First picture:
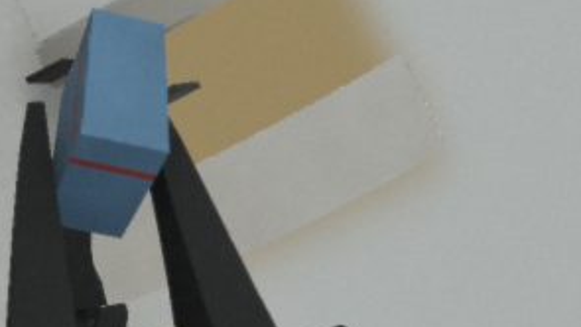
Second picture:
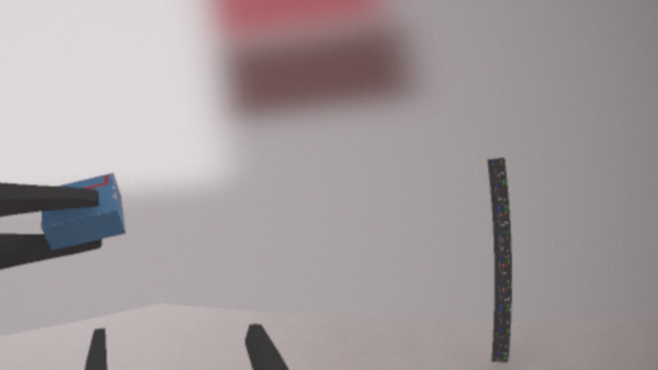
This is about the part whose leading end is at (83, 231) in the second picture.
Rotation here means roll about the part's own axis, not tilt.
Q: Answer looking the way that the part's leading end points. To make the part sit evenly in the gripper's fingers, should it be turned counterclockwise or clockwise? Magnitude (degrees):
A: counterclockwise, 11.8°
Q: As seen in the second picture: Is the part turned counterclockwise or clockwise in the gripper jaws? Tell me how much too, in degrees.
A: counterclockwise, 11.8°
